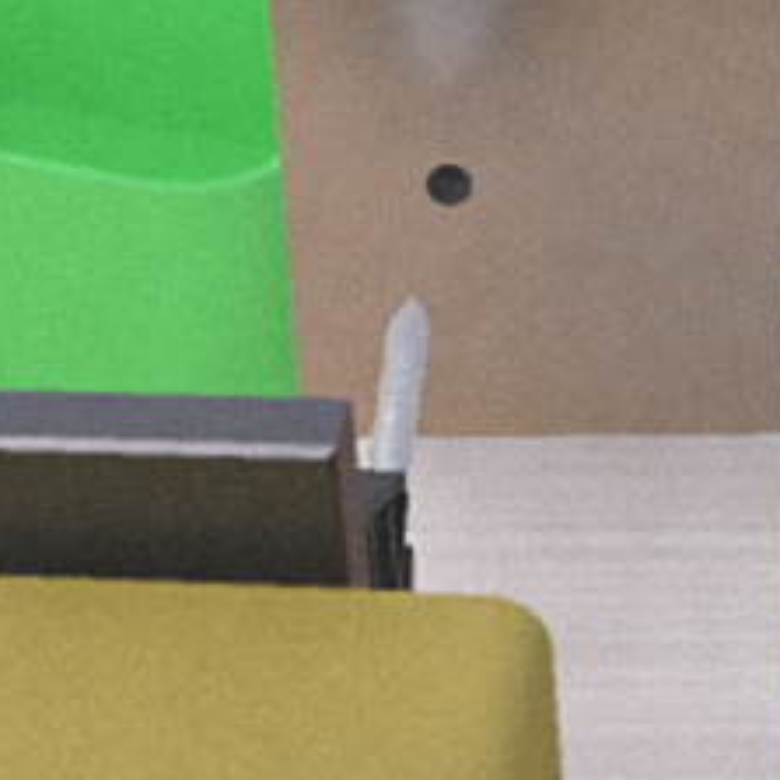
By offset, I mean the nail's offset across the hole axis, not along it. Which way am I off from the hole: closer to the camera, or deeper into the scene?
Closer to the camera.
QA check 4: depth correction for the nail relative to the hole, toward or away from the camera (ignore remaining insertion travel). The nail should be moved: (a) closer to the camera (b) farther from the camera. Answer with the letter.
b
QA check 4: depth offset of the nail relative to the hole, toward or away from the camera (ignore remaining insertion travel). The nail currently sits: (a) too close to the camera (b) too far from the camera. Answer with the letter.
a
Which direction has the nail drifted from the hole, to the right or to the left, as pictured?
It has drifted to the left.
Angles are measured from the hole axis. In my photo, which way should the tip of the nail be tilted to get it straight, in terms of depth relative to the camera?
Toward the camera
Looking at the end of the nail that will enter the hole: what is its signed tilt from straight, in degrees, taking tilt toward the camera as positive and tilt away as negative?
-2°
